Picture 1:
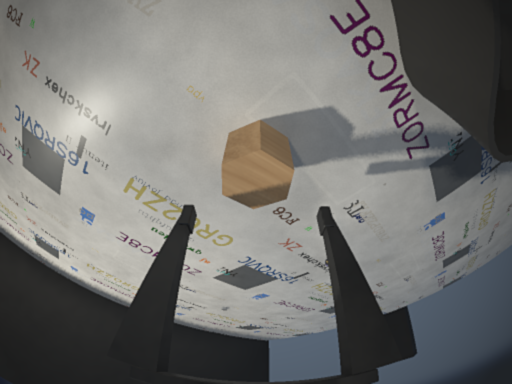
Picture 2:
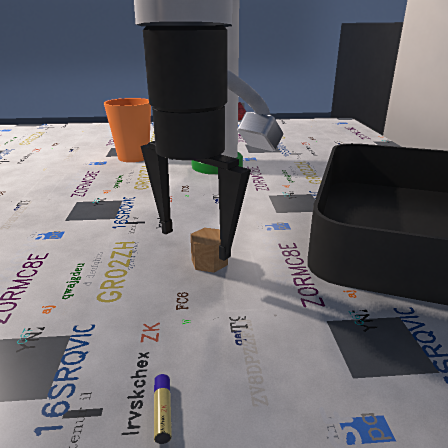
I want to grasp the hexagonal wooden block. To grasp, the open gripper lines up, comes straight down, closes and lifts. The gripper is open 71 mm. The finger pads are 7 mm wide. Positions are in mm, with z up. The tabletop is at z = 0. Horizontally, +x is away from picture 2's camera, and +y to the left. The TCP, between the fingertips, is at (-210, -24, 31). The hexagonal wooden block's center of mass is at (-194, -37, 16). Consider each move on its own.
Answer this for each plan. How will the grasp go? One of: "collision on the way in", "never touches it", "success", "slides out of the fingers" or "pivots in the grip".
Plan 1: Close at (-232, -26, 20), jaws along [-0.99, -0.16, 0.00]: collision on the way in
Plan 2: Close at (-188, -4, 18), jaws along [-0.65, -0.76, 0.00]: collision on the way in
